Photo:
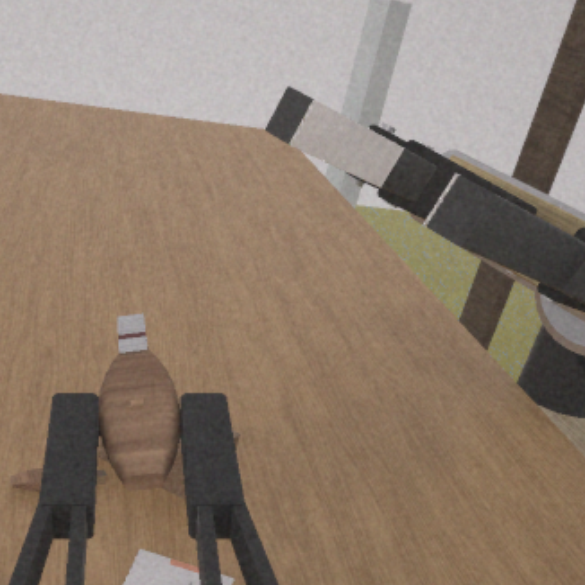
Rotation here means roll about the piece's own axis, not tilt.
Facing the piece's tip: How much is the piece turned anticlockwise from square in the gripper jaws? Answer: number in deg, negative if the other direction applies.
-7.1
